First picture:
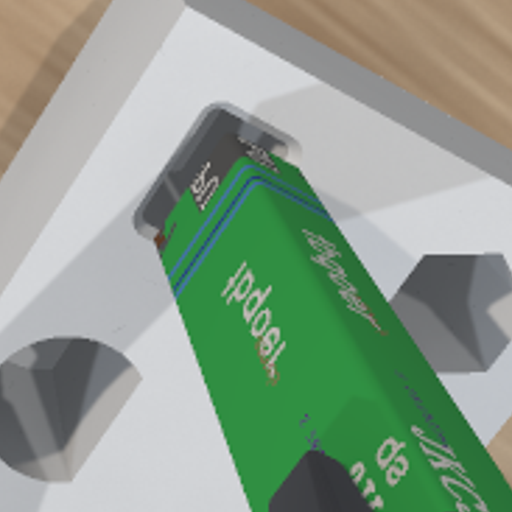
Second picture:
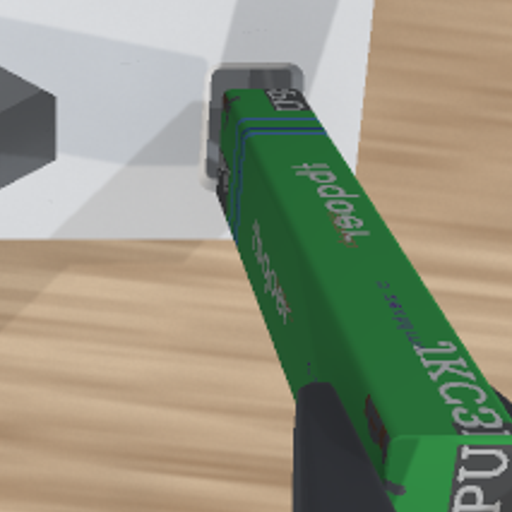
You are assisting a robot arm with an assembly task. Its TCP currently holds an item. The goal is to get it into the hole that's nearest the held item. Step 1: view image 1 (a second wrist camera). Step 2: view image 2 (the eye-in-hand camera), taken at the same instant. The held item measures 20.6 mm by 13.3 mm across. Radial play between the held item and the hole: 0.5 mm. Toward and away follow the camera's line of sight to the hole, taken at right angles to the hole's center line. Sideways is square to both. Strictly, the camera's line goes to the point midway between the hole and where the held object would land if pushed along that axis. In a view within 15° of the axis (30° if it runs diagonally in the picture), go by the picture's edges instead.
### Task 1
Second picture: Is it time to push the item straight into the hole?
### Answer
Yes. It's lined up and straight, so slide it straight in.
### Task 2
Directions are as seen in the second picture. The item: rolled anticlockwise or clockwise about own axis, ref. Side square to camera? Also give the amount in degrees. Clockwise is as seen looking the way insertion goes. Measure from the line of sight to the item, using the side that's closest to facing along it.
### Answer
clockwise, 28°
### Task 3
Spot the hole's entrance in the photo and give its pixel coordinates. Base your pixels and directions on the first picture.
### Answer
(217, 187)
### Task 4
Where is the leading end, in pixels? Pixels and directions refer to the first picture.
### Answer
(226, 206)
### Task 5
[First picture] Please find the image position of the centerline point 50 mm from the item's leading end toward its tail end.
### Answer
(322, 397)
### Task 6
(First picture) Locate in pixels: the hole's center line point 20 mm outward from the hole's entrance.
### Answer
(247, 247)
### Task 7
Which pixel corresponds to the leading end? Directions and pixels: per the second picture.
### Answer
(258, 144)
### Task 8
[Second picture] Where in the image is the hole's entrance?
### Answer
(250, 128)
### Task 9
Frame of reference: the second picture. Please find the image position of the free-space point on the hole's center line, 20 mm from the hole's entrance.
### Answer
(275, 180)
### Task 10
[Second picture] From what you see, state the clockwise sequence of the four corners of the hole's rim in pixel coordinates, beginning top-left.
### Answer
(213, 71), (295, 71), (285, 183), (206, 183)
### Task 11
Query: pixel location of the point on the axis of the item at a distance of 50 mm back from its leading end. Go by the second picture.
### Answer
(340, 309)
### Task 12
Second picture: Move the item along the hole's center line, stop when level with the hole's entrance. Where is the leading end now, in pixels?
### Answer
(250, 128)
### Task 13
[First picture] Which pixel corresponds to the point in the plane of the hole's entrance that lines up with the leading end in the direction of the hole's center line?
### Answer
(217, 187)
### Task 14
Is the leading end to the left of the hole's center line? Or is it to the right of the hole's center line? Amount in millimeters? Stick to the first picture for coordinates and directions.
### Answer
0 mm
